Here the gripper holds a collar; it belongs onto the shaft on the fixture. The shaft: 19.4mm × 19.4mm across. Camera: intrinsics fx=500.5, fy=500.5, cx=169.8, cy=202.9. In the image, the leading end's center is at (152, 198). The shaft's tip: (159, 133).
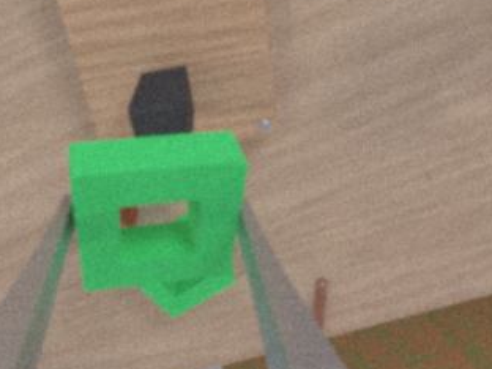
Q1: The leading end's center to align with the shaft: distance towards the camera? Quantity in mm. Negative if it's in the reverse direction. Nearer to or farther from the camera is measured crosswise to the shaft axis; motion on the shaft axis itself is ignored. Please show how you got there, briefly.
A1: Leading end at (152, 198), shaft at (159, 133)
Gap along the axis ≈ 38.0 mm
Pushed straight on, it lands at (162, 142)
Its miss has a component of 9.0 px farther from the camera
Scale that way ≈ 2.58 px/mm
Offset = 9.0 / 2.58 = 3.5 mm
=> 3.5
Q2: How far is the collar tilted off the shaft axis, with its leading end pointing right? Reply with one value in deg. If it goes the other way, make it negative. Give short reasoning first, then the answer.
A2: Leading end at (152, 198)
10 mm back along its center line: (157, 222)
If it were straight, that would be at (148, 217)
The difference has a component of 9.9 px right
At about 3.62 px/mm, that's 9.9 / 3.62 = 2.7 mm
Its tail end leans asin(2.7 / 10) = 16° that way, so its leading end points left
=> -16
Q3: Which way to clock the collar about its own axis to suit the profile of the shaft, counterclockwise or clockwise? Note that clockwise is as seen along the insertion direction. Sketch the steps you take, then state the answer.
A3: Across its leading end, its midline runs from (75, 205) to (225, 191)
Matched to the shaft, that would run from (78, 218) to (225, 178)
So it's rolled about 13° clockwise
=> Counterclockwise
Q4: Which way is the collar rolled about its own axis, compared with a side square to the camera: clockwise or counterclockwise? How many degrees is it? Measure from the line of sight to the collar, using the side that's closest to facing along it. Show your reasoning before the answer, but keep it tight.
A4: Across its leading end, its midline runs from (75, 205) to (225, 191)
Square to the camera, that would run from (77, 215) to (225, 181)
So it's rolled about 10° clockwise
=> Clockwise, 10°
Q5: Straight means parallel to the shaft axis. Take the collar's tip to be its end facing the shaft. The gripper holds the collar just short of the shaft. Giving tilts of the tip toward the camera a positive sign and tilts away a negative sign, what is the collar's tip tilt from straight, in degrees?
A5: +9°
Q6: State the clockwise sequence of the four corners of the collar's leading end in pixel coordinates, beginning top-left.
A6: (67, 142), (234, 129), (217, 241), (81, 257)
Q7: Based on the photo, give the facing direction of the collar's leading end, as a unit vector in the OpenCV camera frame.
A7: [-0.18, -0.68, 0.71]
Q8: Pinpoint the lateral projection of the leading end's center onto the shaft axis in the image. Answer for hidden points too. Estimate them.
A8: (149, 187)
